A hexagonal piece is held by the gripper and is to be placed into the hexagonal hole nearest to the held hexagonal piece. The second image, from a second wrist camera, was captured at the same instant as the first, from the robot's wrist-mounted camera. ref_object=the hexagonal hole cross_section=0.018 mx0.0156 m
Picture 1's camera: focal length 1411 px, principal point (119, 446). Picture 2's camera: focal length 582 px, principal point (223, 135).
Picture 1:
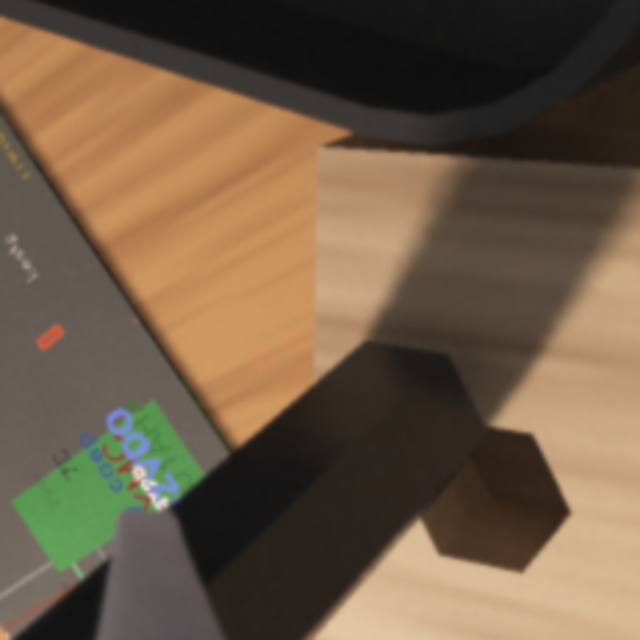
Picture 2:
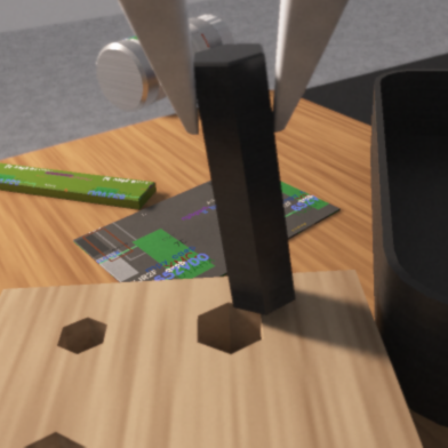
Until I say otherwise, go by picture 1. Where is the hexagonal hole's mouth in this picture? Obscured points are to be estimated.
(484, 496)
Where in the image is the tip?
(407, 413)
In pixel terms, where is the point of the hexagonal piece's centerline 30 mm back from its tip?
(267, 552)
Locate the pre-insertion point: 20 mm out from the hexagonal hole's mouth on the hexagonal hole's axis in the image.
(413, 574)
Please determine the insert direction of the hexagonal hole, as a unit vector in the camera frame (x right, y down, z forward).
[0.53, -0.33, 0.78]
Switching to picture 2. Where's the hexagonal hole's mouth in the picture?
(229, 326)
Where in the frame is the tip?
(263, 294)
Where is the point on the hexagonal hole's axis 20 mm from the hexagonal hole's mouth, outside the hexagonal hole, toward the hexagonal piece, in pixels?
(225, 257)
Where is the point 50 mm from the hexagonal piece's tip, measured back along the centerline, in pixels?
(235, 106)
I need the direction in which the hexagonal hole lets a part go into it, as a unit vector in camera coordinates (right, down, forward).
[0.05, 0.92, 0.40]
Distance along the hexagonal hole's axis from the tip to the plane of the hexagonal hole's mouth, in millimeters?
3.0 mm
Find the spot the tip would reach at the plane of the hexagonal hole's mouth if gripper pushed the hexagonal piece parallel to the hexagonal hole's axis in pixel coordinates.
(263, 303)
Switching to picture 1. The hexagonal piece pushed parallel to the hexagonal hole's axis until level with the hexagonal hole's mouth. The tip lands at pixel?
(417, 405)
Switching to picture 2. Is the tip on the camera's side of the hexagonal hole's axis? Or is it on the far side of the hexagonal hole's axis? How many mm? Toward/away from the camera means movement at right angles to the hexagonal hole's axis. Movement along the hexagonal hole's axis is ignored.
Far side, 7.9 mm
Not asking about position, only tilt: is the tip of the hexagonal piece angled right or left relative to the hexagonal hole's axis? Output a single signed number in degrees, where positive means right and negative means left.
6
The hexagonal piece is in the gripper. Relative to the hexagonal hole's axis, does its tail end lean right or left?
Left
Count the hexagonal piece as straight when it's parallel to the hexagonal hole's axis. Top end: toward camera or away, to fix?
toward
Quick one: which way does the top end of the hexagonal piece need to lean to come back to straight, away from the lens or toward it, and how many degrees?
Toward the lens, 2°
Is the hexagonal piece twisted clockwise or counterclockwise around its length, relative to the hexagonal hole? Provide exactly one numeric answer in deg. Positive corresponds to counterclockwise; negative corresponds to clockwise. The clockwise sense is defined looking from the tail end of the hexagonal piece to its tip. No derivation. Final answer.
-1
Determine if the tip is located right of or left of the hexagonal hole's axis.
Right
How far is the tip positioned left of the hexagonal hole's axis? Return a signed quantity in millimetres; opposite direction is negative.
-8.6
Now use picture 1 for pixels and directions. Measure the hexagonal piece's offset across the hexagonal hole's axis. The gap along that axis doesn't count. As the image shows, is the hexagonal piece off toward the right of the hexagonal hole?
No
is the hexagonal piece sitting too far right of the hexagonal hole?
no
